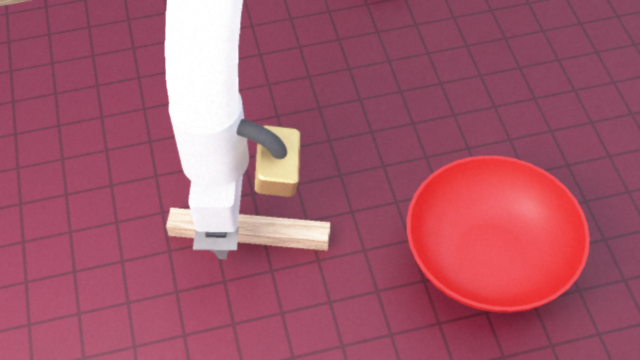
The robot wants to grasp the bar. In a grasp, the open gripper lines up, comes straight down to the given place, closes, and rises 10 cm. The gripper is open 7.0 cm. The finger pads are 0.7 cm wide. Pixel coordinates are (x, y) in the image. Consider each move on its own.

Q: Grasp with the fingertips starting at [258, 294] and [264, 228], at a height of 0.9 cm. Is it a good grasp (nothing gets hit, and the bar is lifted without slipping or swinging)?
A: No.

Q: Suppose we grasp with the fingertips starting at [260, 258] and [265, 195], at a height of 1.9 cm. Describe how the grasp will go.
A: The fingers miss it, and close on air.

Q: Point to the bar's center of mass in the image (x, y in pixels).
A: [248, 229]
